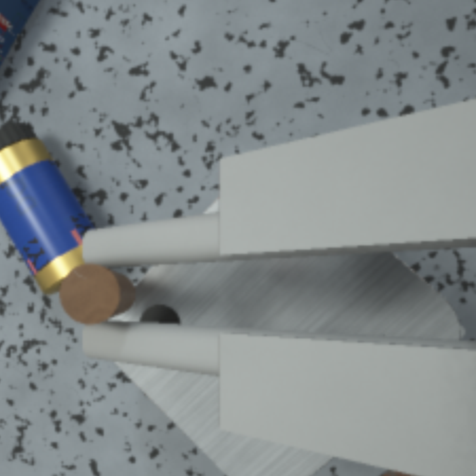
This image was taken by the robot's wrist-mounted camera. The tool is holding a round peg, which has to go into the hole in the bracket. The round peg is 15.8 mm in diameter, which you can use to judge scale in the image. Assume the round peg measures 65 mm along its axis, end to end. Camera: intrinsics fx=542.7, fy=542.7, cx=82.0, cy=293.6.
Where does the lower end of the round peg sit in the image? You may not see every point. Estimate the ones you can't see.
[114, 294]
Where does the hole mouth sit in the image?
[159, 325]
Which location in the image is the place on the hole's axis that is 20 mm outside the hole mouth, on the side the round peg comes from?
[151, 333]
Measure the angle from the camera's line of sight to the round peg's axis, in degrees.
6°
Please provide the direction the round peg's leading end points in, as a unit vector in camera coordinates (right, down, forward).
[0.16, 0.00, 0.99]
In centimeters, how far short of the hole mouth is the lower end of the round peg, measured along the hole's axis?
Hard to tell from nearly end-on: probably 0 to 1.5 cm. A side view would settle it.
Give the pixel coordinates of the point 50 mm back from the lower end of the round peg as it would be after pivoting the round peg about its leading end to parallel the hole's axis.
[75, 308]
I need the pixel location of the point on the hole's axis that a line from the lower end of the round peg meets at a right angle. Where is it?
[156, 328]
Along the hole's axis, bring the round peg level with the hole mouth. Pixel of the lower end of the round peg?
[120, 292]
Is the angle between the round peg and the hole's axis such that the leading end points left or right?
left
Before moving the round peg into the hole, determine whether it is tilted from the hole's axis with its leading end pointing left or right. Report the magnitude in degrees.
left, 7°
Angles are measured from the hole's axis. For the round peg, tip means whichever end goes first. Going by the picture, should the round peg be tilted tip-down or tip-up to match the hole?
tip-up
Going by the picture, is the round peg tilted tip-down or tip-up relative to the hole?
tip-down
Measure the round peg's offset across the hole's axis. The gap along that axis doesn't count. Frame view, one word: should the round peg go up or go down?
down
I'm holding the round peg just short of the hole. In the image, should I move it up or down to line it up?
down
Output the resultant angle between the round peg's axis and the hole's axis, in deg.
9°
